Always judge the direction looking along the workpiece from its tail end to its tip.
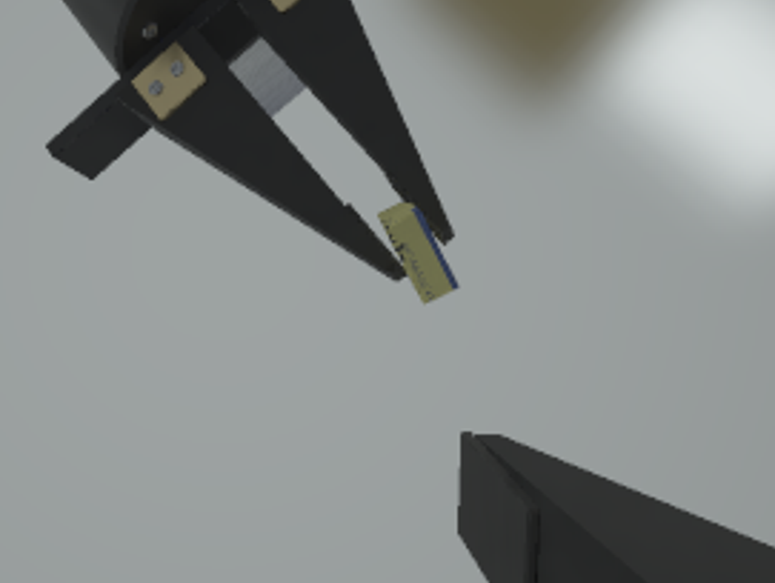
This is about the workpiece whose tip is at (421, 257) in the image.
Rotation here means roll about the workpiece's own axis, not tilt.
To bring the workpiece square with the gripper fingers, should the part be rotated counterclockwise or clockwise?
Clockwise
